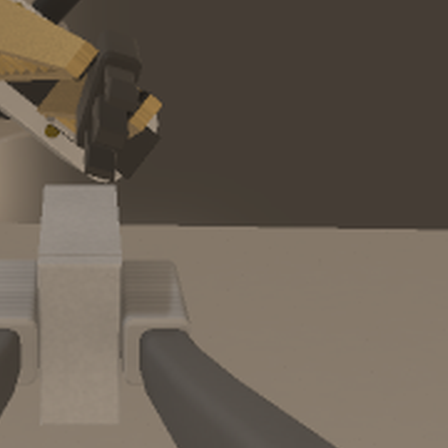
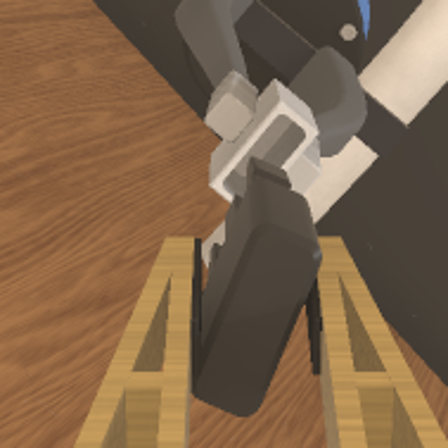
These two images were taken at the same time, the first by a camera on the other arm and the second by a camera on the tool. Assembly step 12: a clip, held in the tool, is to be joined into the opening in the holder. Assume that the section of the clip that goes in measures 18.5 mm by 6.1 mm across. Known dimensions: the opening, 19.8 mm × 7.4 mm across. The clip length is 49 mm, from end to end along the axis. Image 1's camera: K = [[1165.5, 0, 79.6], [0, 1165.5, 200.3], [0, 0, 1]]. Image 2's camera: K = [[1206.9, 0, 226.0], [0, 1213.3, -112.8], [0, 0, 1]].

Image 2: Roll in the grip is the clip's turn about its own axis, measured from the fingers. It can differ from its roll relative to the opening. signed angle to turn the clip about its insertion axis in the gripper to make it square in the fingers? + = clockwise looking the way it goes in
-23°

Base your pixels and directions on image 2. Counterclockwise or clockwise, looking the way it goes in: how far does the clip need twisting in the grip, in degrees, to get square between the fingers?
counterclockwise, 23 degrees

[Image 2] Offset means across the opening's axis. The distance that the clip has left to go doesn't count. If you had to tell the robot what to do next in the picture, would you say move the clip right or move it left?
I'd say move it right.

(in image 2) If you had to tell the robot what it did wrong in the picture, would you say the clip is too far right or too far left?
I'd say it's too far left.

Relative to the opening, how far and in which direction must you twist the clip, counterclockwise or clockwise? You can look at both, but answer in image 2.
Twist it 17° clockwise.

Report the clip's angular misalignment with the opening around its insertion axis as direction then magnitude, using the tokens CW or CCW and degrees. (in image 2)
CCW 17

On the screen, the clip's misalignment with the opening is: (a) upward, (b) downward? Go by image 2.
(a) upward

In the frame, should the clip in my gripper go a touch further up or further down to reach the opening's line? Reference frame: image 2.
down

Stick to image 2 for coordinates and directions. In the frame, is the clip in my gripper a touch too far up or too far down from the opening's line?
up
